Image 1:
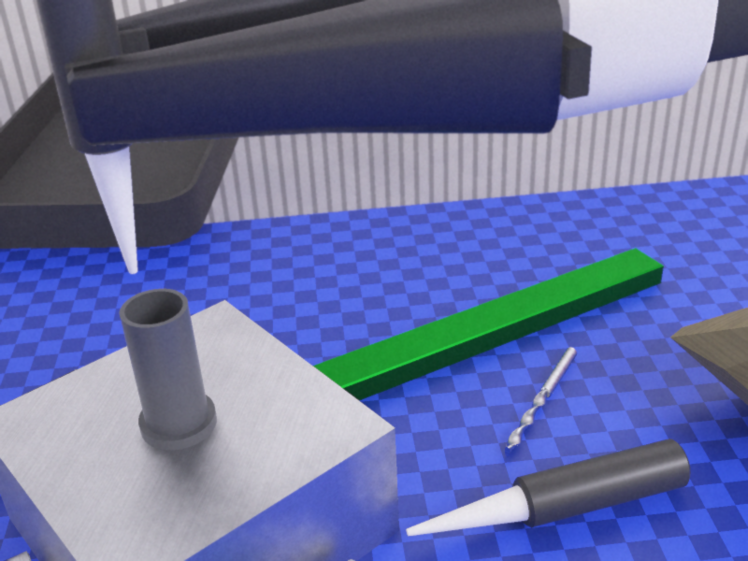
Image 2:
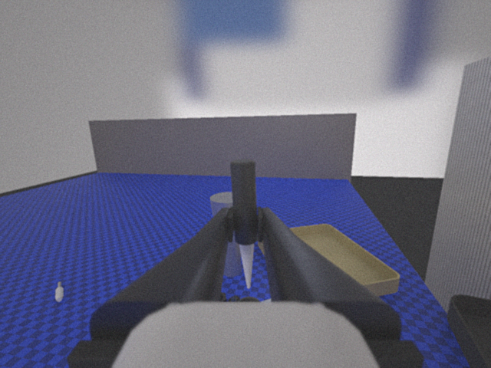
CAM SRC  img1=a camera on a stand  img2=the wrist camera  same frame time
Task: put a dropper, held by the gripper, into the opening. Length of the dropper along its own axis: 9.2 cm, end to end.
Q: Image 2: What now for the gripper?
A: Move the dropper 3.2 mm towards the camera. Then push it straight in.
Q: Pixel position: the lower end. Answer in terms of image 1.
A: [133, 271]
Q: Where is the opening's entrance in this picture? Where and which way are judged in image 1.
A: [153, 307]
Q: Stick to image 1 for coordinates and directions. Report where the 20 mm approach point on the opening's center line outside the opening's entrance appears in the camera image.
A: [140, 243]
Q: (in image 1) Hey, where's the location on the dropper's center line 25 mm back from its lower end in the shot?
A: [115, 187]
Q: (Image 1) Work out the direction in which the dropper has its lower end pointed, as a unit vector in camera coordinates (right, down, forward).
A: [0.03, 0.82, 0.57]
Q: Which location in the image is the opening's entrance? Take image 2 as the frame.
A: [249, 305]
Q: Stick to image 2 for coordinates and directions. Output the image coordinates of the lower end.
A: [248, 287]
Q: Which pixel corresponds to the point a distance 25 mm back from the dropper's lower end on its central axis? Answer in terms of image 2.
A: [247, 256]
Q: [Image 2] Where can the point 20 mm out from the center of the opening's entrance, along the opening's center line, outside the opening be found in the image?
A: [248, 281]
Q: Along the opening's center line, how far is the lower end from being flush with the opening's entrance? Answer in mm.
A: 12.3 mm
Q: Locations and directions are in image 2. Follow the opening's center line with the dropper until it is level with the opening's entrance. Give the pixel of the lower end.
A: [249, 302]
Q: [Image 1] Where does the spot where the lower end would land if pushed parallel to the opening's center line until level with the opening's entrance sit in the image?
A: [141, 309]
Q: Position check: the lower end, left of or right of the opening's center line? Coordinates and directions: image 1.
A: Left
